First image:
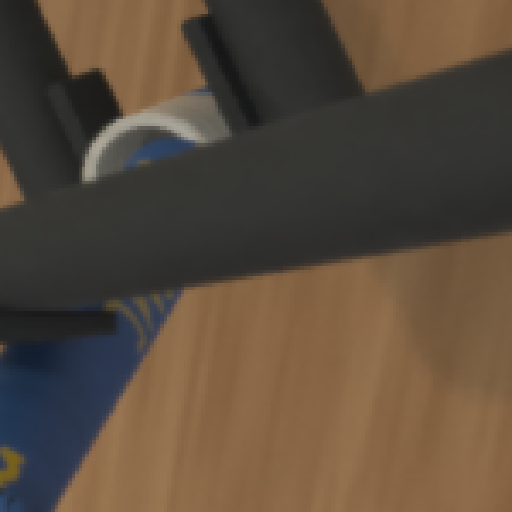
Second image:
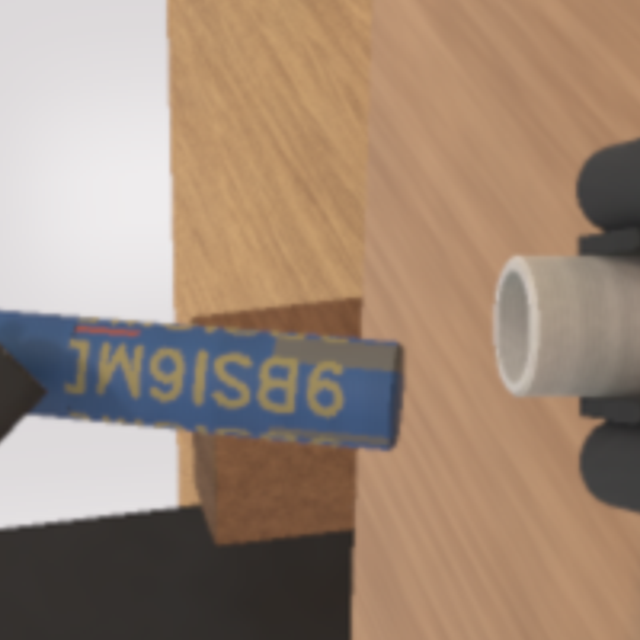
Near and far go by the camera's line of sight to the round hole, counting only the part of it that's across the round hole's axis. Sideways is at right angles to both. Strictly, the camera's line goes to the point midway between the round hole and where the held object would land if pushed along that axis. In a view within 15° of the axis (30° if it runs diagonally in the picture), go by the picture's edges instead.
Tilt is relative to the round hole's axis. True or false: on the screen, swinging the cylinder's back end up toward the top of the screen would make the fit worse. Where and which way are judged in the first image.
False

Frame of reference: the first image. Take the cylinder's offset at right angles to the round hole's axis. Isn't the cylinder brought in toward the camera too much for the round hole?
Yes
